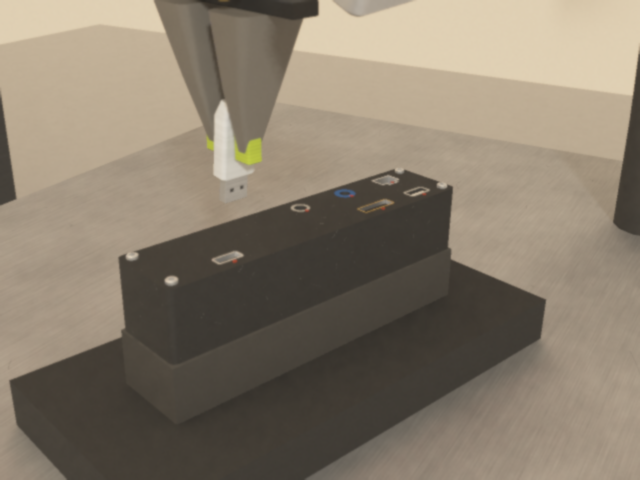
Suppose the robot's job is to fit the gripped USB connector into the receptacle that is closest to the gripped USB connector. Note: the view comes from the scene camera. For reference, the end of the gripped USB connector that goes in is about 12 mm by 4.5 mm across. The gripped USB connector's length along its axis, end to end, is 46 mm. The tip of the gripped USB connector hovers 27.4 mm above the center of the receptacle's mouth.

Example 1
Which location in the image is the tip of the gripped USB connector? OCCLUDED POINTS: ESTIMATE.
[233, 198]
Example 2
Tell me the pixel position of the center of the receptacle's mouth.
[227, 257]
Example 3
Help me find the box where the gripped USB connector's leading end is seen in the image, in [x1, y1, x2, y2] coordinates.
[219, 193, 247, 203]
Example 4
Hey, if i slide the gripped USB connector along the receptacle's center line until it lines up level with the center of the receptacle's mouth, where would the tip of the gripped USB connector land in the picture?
[235, 254]
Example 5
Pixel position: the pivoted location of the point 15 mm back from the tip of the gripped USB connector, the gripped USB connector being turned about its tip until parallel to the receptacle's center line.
[232, 166]
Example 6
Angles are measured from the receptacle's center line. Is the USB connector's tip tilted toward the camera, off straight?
No.
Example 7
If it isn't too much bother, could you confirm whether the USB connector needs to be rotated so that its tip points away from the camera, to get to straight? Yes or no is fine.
No
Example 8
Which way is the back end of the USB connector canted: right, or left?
It's canted right.
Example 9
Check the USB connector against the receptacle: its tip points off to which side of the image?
Left
